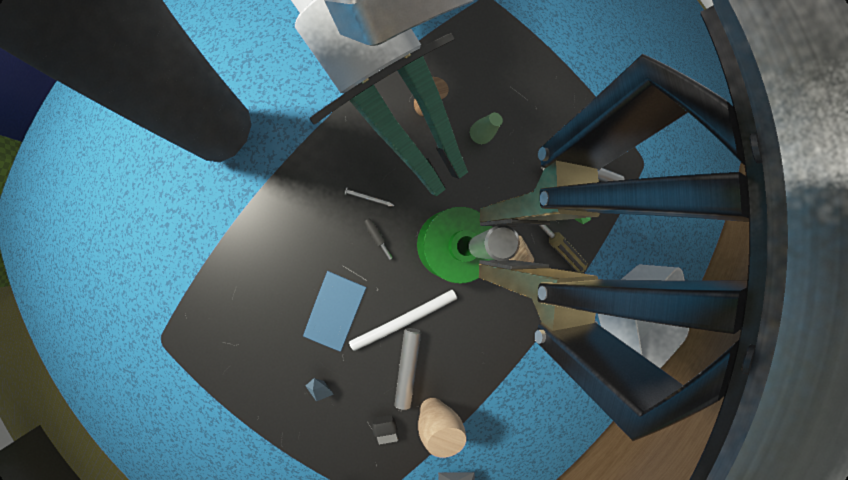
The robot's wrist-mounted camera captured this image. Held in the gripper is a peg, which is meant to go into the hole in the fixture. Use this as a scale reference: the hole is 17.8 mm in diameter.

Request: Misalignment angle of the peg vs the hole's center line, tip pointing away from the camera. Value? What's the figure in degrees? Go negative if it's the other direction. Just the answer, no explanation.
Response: 14
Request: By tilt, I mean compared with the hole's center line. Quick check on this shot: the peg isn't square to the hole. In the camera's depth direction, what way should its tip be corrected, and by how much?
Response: Toward the camera, 14°
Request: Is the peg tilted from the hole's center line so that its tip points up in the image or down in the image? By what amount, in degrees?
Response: 1 deg down
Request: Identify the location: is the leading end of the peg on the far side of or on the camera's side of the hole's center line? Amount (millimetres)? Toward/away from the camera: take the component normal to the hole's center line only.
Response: 0 mm
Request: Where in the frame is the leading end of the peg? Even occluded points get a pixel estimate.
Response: (480, 246)
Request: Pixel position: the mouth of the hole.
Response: (466, 246)
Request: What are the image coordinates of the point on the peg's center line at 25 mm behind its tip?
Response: (484, 245)
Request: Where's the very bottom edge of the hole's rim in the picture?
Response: (465, 256)
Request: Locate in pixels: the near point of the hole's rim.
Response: (456, 245)
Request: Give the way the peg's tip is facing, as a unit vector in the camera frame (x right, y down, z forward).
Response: [0.06, 0.04, 1.00]
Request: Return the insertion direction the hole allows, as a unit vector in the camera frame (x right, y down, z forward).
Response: [-0.18, 0.00, 0.98]
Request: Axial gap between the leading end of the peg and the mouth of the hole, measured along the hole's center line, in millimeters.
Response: Can't tell exactly from this far: about 23 to 51 mm. A closer look would settle it.
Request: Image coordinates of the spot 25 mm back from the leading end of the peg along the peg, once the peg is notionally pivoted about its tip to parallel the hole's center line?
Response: (492, 247)
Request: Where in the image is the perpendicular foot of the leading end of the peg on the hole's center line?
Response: (479, 246)
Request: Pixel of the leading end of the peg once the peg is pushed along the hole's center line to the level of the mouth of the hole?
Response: (466, 245)
